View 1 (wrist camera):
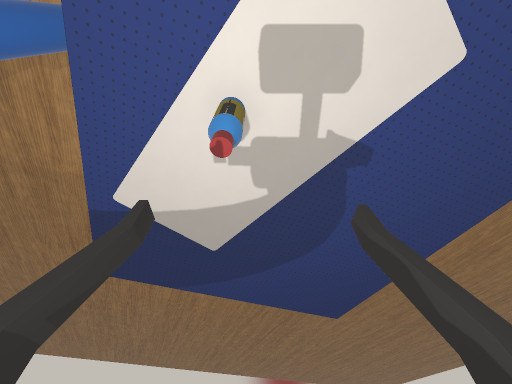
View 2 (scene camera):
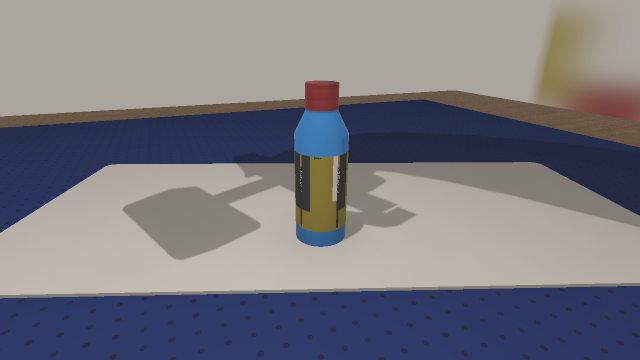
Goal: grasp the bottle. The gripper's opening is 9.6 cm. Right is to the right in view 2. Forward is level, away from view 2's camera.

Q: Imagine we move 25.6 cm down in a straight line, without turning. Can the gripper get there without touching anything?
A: Yes.
